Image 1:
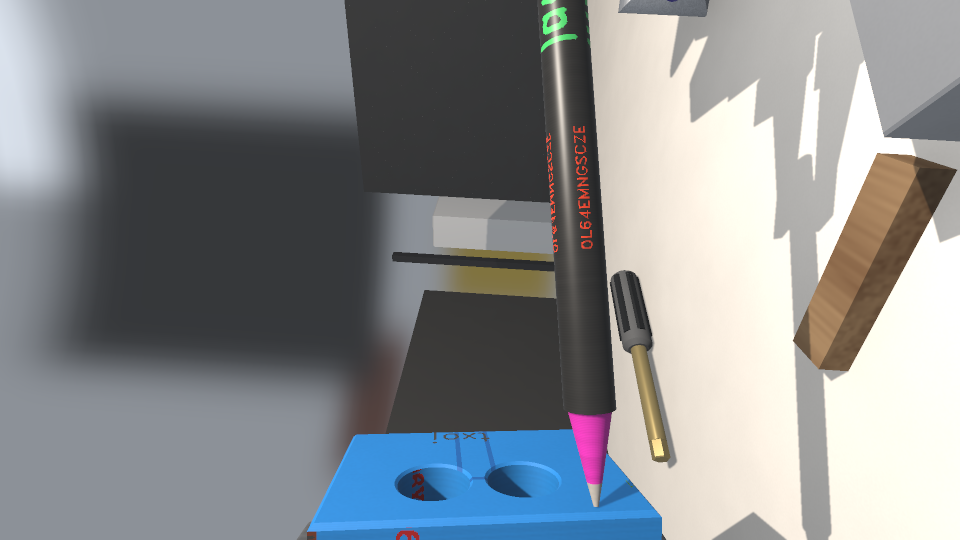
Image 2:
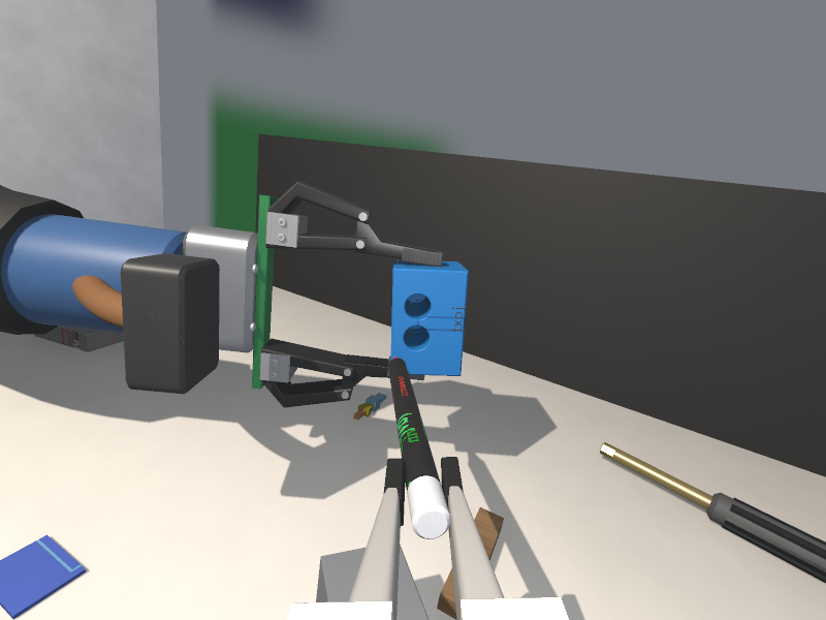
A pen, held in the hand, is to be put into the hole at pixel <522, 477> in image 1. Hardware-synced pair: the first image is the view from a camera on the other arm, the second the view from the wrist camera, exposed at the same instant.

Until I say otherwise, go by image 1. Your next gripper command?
Tilt the pen's tail end 4° right and 4° to the near side, pivoting on its leading end. Shift the pen 13.7 mm left and 8.6 mm to the far side. Then slide it straight in.
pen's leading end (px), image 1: [596, 505]
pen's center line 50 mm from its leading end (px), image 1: [577, 228]
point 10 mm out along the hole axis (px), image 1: [523, 428]
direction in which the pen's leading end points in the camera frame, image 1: [0.05, 1.00, -0.06]
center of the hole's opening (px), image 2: [416, 338]
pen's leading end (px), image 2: [394, 356]
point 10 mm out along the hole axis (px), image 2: [417, 344]
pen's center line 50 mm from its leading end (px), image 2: [402, 390]
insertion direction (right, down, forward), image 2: [-0.03, -0.25, 0.97]
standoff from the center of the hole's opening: 0.2 mm
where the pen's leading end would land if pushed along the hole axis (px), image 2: [394, 356]
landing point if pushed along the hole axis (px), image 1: [596, 507]
